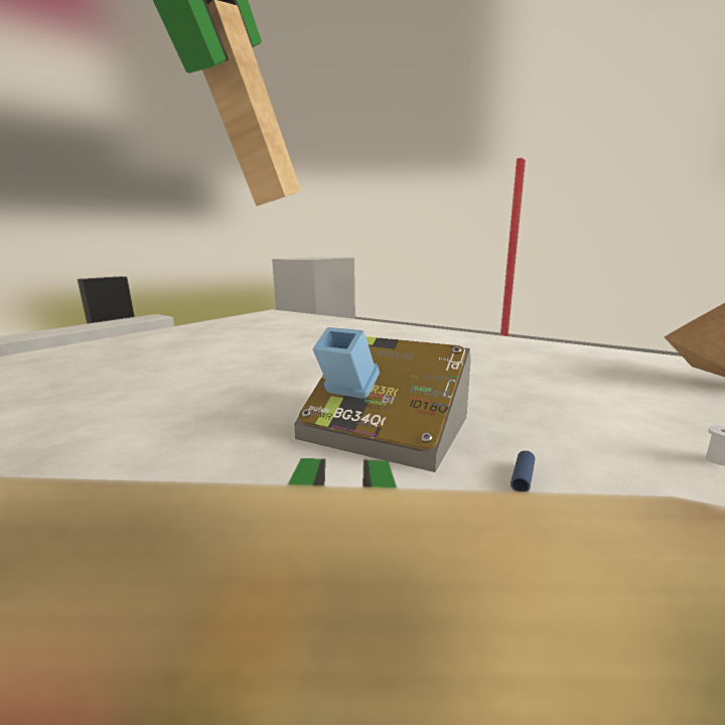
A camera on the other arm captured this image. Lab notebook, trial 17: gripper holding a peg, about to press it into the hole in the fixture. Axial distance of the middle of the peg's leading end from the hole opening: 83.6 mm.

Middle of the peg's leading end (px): [278, 198]
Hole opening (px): [338, 339]
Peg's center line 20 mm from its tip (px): [259, 148]
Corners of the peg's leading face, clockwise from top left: [256, 206], [285, 196], [301, 191], [272, 201]
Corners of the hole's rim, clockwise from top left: [329, 331], [356, 333], [347, 349], [319, 346]
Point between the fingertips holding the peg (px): [226, 57]
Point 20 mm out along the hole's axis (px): [328, 312]
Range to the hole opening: 22.7 cm
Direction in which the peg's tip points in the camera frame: [0.29, 0.86, 0.42]
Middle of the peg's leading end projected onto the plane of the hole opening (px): [332, 342]

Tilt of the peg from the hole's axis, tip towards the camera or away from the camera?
Towards

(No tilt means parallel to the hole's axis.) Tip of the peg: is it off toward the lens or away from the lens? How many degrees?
Toward the lens, 18°

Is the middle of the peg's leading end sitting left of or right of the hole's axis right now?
Left
